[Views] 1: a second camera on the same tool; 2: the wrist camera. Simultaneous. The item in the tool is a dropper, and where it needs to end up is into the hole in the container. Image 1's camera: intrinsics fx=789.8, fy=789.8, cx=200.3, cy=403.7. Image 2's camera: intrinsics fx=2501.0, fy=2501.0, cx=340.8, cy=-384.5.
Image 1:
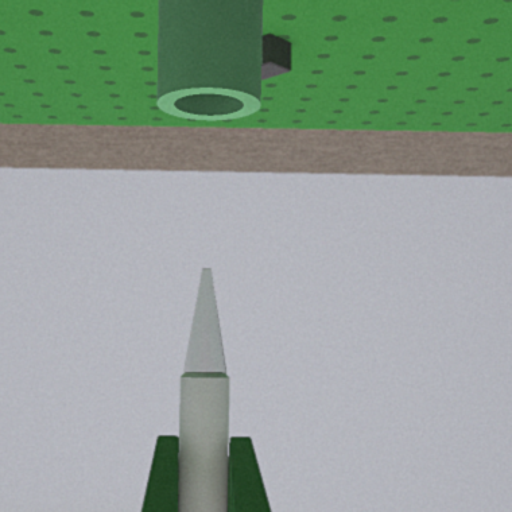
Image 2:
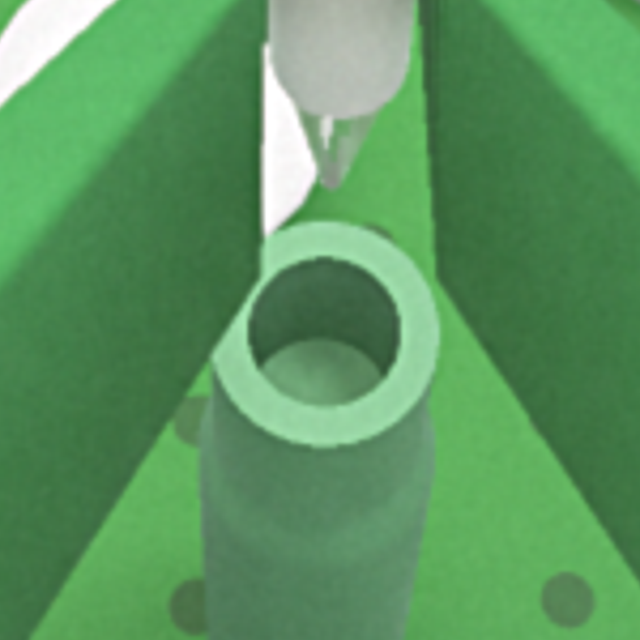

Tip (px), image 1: (206,268)
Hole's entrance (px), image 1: (208,105)
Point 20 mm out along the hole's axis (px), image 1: (206,207)
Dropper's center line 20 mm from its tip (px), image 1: (205,368)
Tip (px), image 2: (331,178)
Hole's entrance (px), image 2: (324,330)
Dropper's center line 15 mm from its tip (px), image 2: (336,95)
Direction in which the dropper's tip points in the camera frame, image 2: [-0.03, 0.59, 0.80]
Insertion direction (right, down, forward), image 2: [-0.03, 0.59, 0.80]
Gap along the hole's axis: 31.9 mm
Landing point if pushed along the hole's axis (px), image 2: (322,326)
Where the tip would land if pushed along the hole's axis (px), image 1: (209,105)

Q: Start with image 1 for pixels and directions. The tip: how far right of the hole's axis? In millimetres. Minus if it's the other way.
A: 0.2

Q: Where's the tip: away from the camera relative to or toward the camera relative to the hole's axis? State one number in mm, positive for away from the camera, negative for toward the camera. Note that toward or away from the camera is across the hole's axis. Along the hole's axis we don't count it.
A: 0.4
